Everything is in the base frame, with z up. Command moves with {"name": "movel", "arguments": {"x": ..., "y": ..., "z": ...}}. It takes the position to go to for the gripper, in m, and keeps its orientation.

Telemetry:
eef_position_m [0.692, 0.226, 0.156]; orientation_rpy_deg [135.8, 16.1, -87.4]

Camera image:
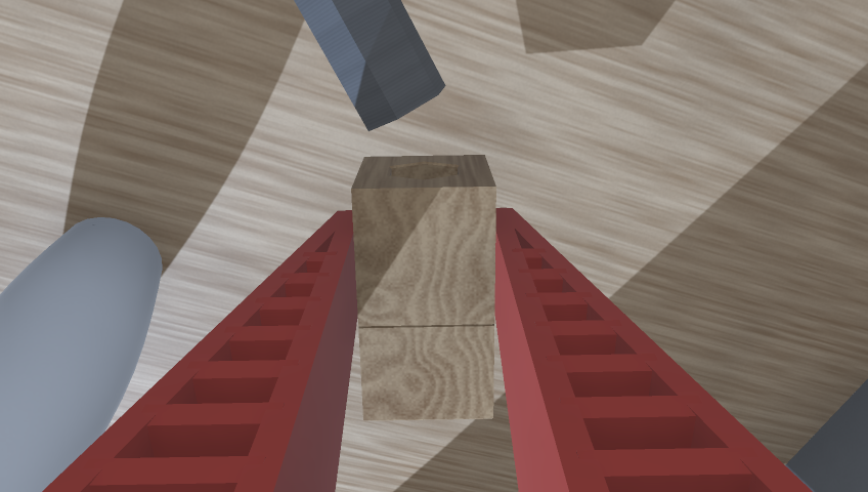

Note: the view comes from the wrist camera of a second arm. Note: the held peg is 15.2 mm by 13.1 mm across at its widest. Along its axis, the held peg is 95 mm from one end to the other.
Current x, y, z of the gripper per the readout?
[0.692, 0.226, 0.156]

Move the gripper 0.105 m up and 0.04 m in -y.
{"name": "movel", "arguments": {"x": 0.692, "y": 0.186, "z": 0.261}}
